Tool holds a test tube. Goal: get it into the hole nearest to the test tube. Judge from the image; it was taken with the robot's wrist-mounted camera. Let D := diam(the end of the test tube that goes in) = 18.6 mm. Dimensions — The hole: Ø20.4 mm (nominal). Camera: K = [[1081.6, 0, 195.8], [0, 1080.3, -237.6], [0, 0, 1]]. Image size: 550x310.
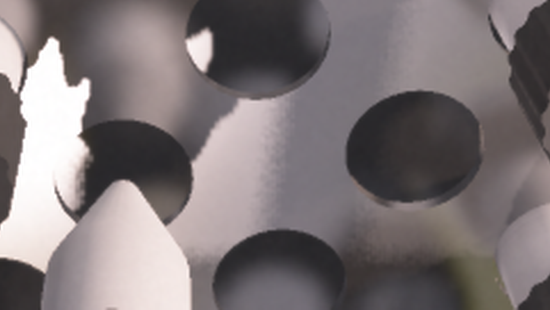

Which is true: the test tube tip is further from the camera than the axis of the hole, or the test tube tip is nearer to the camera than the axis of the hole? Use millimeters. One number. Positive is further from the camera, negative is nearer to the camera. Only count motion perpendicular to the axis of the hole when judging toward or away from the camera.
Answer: 0.4
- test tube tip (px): [122, 194]
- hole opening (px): [123, 180]
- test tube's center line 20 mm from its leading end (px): [116, 299]
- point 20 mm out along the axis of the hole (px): [118, 281]
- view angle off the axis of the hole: 37°
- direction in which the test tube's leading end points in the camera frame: [-0.03, -0.28, 0.96]
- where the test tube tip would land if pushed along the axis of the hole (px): [123, 182]
